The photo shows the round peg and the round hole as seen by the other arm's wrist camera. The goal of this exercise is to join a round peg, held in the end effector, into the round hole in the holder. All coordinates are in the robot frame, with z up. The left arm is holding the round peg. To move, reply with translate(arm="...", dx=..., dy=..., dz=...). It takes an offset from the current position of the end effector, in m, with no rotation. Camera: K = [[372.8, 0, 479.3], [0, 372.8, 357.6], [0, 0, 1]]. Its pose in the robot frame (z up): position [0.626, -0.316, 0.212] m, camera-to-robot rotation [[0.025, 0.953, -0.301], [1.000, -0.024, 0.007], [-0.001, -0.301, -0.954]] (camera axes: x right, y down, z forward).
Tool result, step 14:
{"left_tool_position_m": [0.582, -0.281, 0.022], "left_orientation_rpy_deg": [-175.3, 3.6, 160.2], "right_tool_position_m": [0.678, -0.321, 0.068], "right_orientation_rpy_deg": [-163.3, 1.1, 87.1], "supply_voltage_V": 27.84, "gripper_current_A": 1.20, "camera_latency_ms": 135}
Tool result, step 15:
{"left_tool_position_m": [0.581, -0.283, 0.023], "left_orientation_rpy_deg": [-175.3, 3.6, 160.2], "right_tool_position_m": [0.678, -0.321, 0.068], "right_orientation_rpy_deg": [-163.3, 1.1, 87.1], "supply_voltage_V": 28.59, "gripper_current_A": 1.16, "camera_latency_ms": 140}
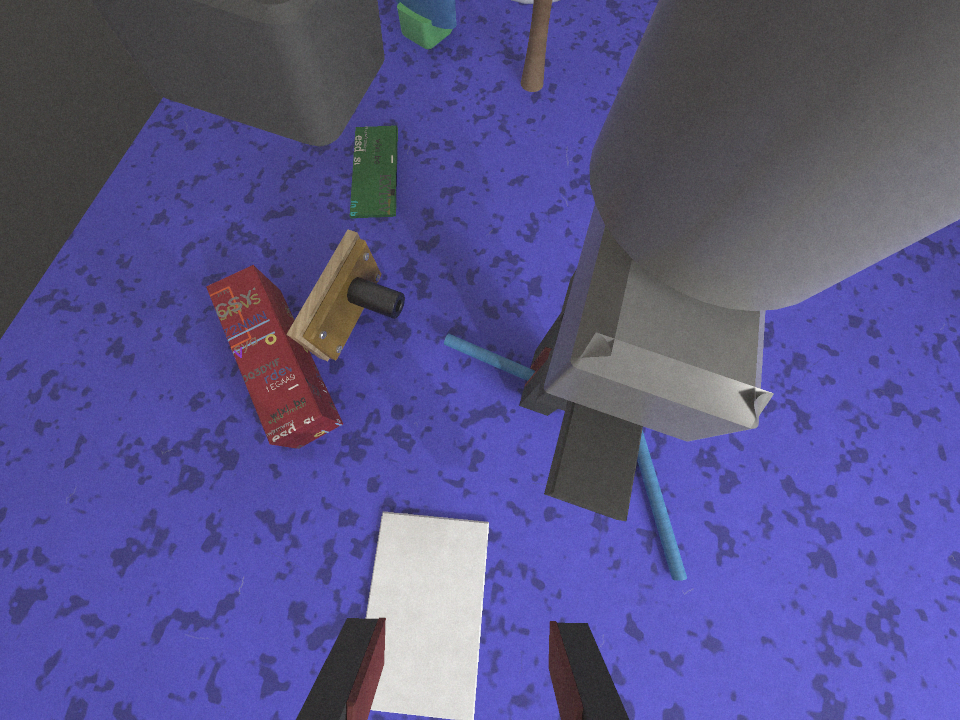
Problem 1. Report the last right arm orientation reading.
[-163.3, 1.1, 87.1]
